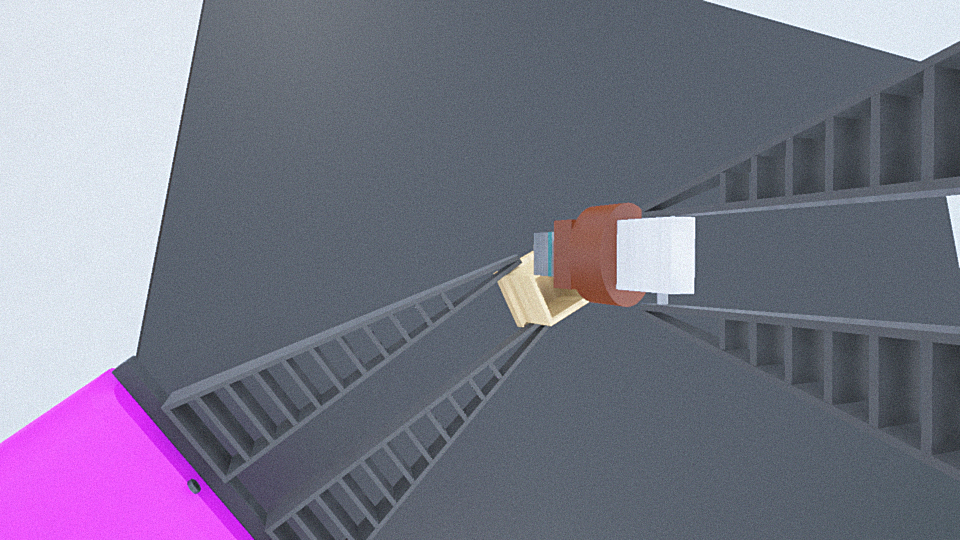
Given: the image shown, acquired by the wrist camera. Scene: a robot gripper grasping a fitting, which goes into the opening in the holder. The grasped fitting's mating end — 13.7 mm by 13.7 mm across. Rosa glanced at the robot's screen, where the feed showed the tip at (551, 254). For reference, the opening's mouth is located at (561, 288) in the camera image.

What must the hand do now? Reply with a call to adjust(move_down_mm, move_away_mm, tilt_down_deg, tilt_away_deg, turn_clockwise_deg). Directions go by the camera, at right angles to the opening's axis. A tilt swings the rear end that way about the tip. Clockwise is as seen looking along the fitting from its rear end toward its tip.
adjust(11.3, 5.7, -1, 2, -27)
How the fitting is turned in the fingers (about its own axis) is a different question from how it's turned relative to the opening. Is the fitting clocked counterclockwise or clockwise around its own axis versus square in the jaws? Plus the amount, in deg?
0 degrees
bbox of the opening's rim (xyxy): [535, 258, 586, 318]
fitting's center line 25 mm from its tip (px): (592, 254)
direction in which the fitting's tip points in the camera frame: [-0.39, -0.03, 0.92]
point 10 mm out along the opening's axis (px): (578, 289)
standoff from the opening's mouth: 2.2 mm
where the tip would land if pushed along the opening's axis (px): (547, 254)
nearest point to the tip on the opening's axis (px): (565, 288)
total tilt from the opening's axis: 2 degrees
